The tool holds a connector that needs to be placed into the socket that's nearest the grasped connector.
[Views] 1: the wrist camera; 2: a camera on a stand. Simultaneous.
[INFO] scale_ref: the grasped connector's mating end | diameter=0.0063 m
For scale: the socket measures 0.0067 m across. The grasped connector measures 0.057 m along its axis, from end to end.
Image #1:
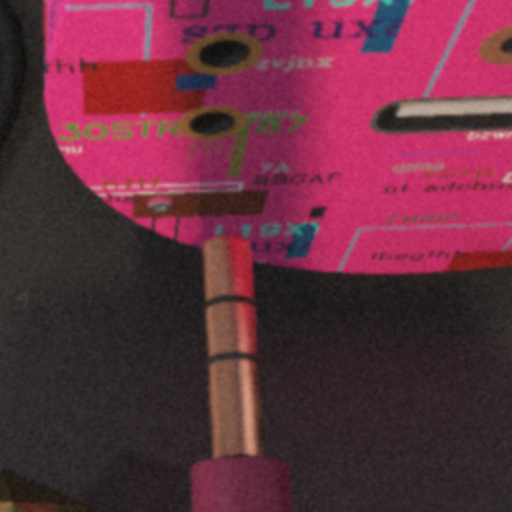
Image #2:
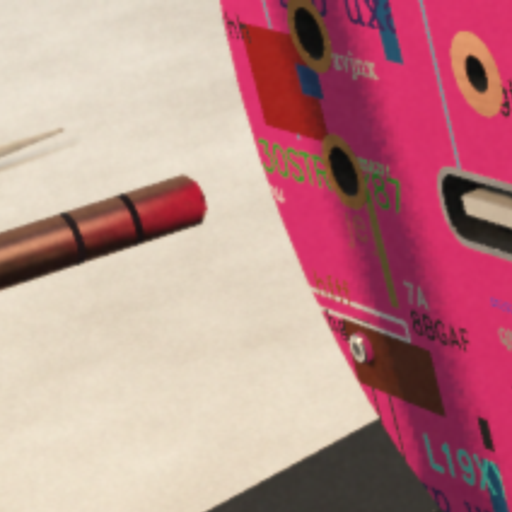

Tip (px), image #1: (225, 240)
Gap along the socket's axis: 19.9 mm
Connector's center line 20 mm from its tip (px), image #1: (234, 387)
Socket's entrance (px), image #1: (212, 123)
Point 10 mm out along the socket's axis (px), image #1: (218, 185)
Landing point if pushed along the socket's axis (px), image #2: (336, 145)
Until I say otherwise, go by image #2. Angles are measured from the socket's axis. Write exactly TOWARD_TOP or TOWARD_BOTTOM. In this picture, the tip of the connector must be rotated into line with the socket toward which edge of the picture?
TOWARD_TOP
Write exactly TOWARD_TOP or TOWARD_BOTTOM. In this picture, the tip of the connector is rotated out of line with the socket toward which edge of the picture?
TOWARD_BOTTOM
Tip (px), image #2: (198, 197)
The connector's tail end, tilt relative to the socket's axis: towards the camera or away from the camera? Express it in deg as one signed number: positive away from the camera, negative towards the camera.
1
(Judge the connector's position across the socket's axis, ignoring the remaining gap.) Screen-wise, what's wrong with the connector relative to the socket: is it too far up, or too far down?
It's too far up on the screen.
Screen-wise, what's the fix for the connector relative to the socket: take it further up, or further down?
Take it further down on the screen.
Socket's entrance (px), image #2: (344, 171)
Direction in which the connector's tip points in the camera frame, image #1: [0.02, -0.87, 0.49]
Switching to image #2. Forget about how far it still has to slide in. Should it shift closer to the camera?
No
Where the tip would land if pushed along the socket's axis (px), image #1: (213, 111)
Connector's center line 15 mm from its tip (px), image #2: (85, 234)
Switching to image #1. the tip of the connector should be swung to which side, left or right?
left
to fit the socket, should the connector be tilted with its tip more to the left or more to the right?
left
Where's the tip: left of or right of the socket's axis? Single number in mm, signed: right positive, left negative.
0.3
